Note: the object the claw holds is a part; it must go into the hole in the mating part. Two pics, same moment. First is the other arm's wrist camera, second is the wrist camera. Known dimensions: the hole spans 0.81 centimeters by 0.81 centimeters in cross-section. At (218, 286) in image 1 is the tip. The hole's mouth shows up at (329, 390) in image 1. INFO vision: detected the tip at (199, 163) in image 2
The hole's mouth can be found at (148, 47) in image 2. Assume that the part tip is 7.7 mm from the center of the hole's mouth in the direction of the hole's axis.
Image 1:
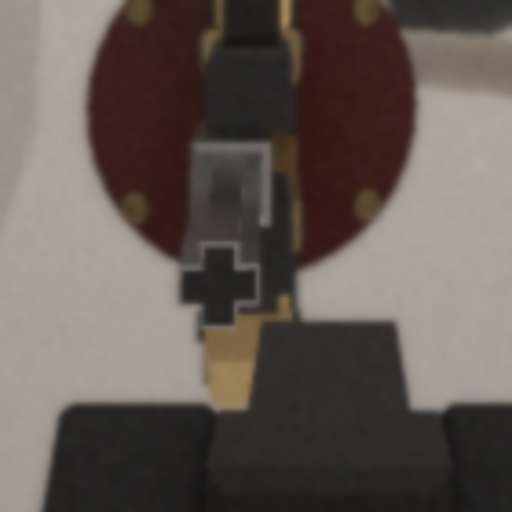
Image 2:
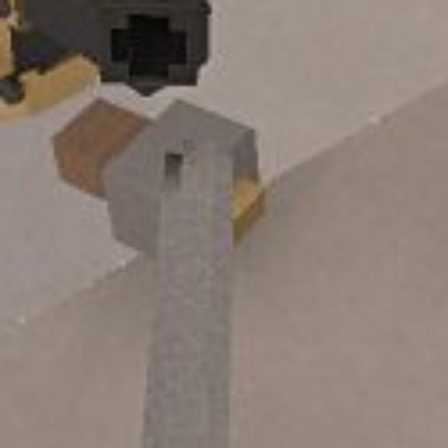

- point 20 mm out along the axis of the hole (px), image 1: (329, 307)
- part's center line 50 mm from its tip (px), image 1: (230, 179)
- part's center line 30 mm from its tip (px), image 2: (187, 408)
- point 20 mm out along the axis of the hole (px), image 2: (141, 169)
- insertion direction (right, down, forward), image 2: [0.00, -0.55, 0.84]
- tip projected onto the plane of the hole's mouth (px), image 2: (198, 118)
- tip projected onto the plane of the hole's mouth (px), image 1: (209, 316)
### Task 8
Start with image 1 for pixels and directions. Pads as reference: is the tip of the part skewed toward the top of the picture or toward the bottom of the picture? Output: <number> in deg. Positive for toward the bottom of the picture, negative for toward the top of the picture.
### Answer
-2
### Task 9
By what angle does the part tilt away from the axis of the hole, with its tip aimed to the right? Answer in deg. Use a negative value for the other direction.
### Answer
+3
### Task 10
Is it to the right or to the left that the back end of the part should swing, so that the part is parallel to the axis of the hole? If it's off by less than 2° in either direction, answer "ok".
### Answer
right
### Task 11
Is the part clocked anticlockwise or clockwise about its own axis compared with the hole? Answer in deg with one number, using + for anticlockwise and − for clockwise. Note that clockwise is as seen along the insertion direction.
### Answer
0
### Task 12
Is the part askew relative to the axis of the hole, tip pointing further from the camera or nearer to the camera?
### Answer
nearer
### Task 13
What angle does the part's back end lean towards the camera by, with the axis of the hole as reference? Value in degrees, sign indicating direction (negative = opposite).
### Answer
-2
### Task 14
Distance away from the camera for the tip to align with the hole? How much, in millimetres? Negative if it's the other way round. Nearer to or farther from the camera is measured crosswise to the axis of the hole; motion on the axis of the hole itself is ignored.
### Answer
+4.2
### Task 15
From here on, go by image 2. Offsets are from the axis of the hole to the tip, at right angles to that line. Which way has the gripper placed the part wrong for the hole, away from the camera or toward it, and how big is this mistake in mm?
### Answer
Away from the camera, 9.6 mm.
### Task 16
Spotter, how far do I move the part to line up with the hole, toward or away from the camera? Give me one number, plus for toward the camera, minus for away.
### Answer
+9.6 mm
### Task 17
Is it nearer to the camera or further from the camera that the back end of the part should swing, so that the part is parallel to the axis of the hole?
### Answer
nearer
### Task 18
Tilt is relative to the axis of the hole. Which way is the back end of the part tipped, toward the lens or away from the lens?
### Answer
Away from the lens
